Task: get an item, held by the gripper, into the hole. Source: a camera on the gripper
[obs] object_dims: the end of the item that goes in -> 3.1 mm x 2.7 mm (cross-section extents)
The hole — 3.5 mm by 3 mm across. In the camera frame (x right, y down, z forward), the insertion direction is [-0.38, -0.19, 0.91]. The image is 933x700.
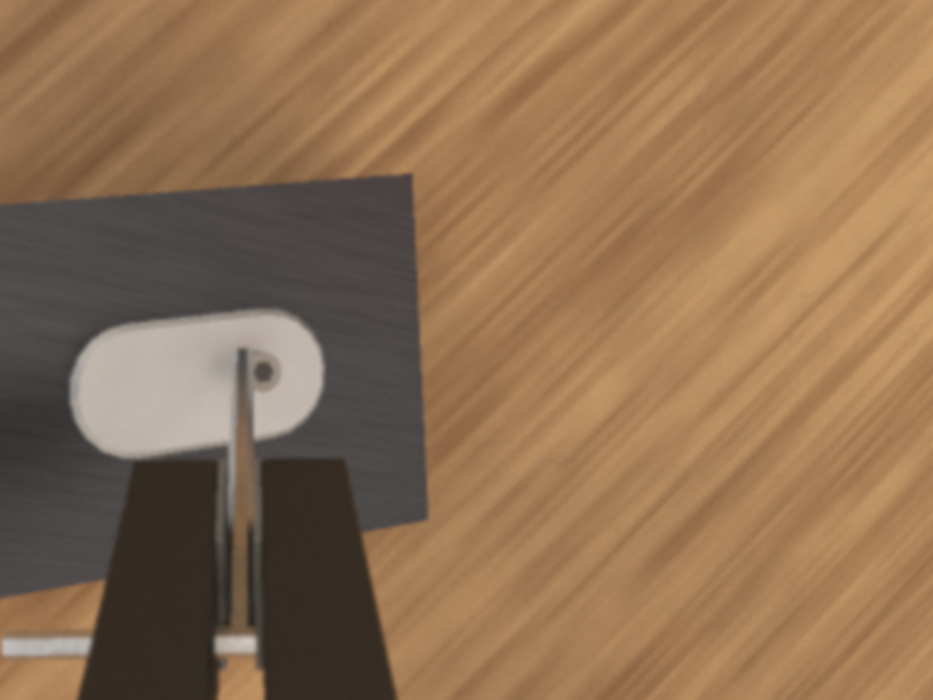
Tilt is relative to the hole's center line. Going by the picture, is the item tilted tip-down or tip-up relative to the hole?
tip-up
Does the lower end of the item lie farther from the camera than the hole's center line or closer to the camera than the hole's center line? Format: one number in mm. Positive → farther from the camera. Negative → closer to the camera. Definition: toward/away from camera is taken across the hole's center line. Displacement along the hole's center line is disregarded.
-4.1
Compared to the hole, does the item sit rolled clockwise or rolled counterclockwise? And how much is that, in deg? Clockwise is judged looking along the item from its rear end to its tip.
Hard to tell from this view: somewhere between 4 degrees clockwise and 25 degrees counterclockwise. A closer look or another angle would help.
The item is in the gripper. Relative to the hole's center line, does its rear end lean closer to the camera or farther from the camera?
Closer
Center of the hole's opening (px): [263, 372]
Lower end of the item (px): [242, 355]
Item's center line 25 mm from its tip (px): [241, 438]
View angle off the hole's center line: 24 degrees
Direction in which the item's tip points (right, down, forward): [0.00, -0.53, 0.85]
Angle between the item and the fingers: 0 degrees
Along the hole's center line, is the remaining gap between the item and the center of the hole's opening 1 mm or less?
Yes
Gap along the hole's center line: 0.8 mm
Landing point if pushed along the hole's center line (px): [240, 354]
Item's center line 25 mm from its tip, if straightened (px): [316, 370]
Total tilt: 30 degrees
